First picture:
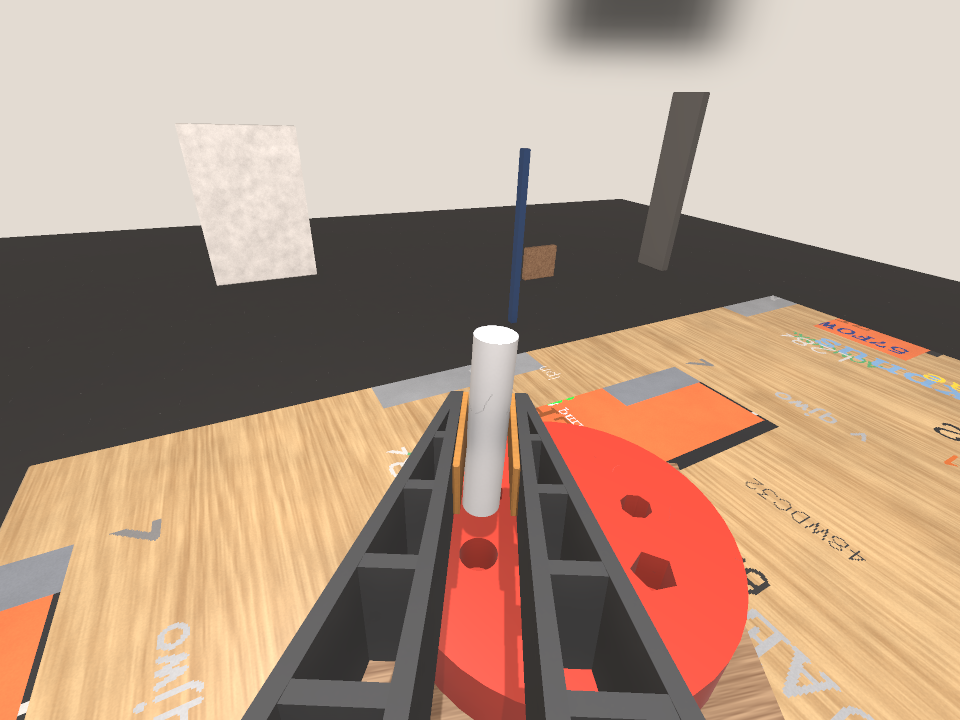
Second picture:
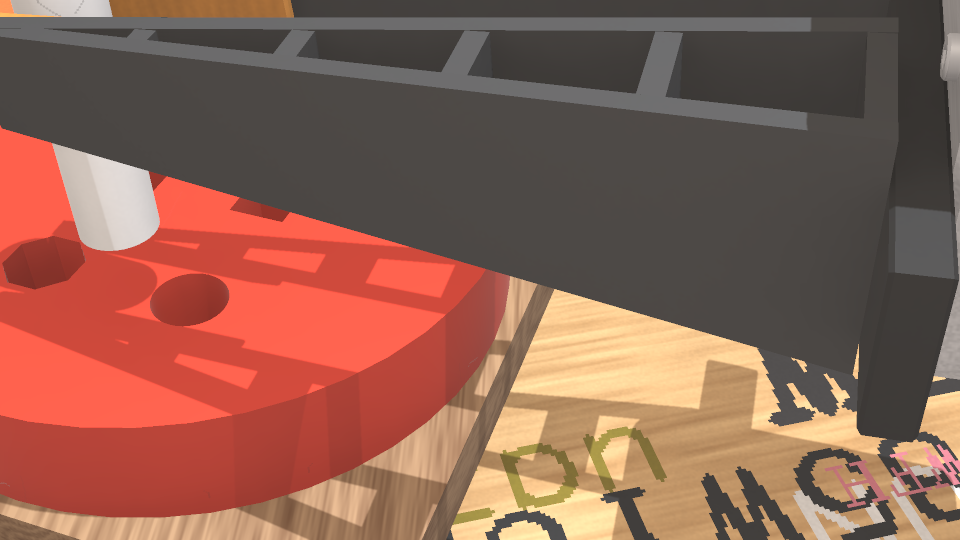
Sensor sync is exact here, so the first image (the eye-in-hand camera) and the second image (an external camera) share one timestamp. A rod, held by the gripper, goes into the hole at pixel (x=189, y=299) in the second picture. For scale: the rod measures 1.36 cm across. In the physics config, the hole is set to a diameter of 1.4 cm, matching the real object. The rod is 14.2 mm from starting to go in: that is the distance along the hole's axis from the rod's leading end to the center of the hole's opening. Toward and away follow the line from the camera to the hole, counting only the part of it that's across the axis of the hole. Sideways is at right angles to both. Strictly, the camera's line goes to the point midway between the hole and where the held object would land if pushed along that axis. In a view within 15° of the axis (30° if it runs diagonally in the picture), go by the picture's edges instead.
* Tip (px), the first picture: [480, 502]
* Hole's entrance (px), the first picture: [478, 553]
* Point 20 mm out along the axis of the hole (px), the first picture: [480, 514]
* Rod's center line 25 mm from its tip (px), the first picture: [485, 448]
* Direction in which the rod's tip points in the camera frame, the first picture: [-0.07, 0.88, 0.46]
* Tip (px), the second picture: [119, 226]
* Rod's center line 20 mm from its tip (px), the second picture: [93, 127]
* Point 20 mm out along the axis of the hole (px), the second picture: [171, 210]
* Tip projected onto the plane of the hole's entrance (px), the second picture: [134, 287]
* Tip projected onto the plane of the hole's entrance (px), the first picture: [479, 529]
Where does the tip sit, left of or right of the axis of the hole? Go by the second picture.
Left
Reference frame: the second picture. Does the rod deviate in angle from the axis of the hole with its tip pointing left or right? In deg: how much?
0°
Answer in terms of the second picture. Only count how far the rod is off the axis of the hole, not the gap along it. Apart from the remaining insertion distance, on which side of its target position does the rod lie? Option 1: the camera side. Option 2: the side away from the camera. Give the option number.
2
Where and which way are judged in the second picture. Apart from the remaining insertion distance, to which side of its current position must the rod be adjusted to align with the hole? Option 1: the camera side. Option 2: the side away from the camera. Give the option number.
1
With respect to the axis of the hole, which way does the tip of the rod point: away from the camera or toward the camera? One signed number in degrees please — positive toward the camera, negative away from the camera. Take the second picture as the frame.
3
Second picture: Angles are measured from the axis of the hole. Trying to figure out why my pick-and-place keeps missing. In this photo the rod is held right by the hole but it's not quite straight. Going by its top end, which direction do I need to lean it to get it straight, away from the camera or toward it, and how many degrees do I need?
Toward the camera, 3°
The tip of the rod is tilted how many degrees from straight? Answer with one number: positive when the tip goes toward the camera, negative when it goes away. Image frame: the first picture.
+2°
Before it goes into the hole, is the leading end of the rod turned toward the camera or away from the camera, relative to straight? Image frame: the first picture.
toward
